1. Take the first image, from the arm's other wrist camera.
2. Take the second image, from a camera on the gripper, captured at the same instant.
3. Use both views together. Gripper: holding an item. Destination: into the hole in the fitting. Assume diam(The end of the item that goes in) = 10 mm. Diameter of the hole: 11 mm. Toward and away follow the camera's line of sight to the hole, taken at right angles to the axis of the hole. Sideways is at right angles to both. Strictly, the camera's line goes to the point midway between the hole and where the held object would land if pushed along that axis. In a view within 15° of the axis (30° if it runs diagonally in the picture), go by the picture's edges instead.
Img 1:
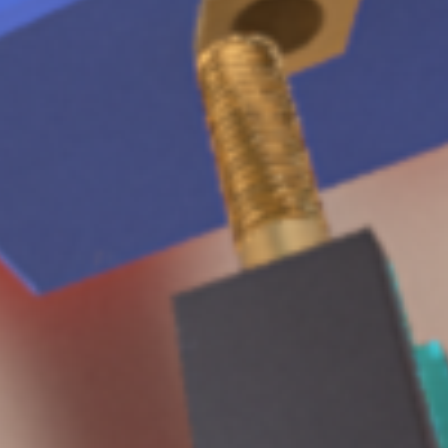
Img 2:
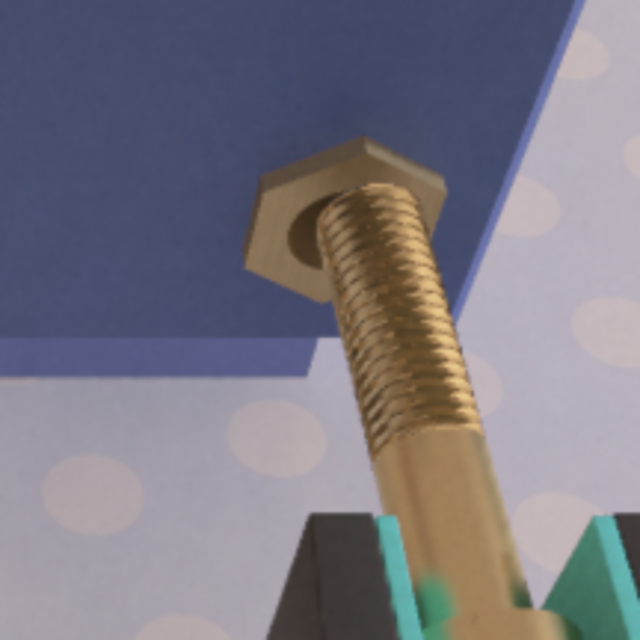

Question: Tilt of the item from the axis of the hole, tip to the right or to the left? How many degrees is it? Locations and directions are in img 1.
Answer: 1 degree left
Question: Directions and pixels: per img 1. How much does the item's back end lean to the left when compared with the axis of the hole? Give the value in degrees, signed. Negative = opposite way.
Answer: -1
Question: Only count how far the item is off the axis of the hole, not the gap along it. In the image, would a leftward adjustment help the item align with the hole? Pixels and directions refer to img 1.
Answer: No
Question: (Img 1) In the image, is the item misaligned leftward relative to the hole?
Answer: Yes
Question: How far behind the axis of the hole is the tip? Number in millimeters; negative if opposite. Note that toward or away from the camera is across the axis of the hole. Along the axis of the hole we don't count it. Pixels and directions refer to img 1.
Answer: +0.5
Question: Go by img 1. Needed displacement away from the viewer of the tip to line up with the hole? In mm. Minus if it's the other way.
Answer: -0.5
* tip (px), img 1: (237, 62)
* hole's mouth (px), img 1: (277, 25)
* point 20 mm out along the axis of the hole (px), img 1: (309, 151)
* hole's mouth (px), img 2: (343, 231)
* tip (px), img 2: (367, 217)
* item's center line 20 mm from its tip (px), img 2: (409, 380)
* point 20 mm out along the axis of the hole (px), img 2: (377, 385)
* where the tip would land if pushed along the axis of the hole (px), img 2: (361, 190)
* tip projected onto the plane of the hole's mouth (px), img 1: (232, 41)
